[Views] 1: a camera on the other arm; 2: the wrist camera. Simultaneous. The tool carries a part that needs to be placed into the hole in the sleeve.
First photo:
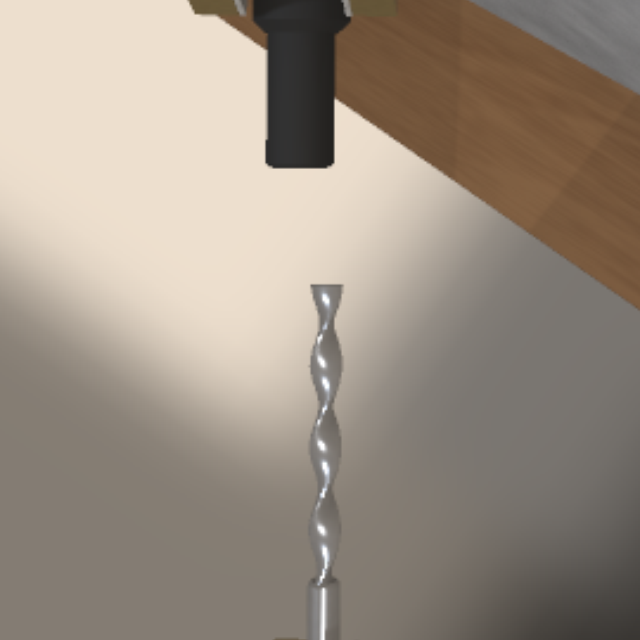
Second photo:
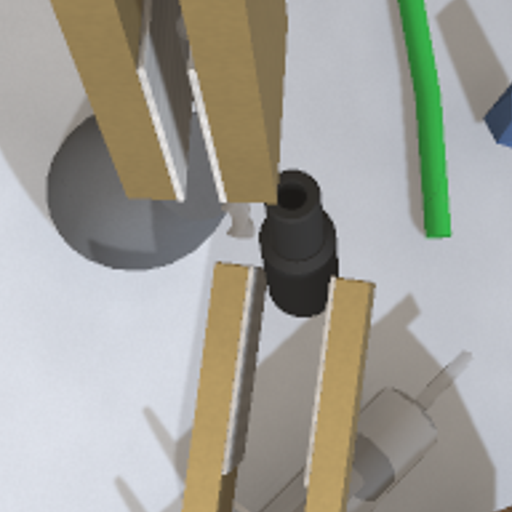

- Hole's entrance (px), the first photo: (300, 167)
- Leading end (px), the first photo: (327, 285)
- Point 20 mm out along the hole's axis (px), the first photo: (297, 365)
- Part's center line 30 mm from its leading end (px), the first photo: (323, 604)
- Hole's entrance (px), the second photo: (292, 195)
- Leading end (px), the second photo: (241, 233)
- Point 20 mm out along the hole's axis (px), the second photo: (283, 127)
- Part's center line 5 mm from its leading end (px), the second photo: (237, 217)
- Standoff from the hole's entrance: 11 mm
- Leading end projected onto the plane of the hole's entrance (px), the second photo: (248, 264)
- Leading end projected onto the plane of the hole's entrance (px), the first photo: (328, 172)

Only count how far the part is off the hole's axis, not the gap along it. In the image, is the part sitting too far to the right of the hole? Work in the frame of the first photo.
Yes

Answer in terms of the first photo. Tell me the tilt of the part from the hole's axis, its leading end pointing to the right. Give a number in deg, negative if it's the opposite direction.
0

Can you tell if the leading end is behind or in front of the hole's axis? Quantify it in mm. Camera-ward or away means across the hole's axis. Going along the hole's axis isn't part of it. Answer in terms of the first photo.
In front, 10 mm

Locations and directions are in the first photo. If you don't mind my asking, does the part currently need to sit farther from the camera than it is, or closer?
farther
